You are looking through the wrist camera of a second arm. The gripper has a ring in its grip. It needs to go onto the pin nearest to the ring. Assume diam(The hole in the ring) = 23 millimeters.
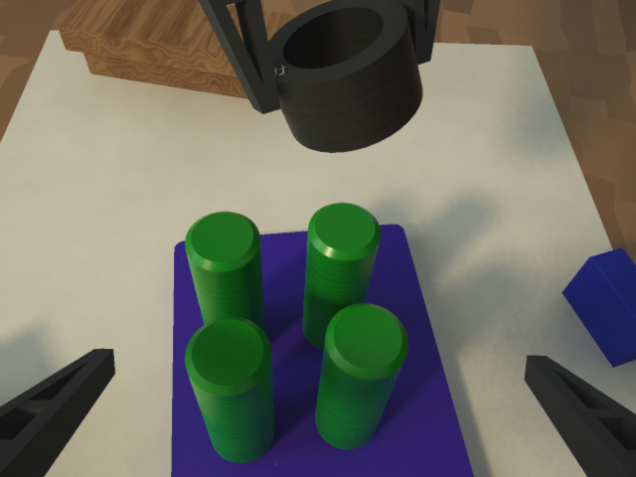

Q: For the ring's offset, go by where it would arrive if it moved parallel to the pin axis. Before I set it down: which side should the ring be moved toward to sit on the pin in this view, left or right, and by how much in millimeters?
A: Right, 2 millimeters
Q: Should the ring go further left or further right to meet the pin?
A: right
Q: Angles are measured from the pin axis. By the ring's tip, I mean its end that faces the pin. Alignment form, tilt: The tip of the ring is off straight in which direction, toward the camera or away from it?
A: The tip is off straight by 2° toward the camera.
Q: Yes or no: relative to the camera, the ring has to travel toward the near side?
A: Yes
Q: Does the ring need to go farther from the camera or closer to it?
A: Closer to the camera, by 2 mm.
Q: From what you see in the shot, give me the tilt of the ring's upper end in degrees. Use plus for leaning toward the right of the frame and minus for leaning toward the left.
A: -21°
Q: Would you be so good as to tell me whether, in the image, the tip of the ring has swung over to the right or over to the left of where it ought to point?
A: It has swung 21° over to the right.
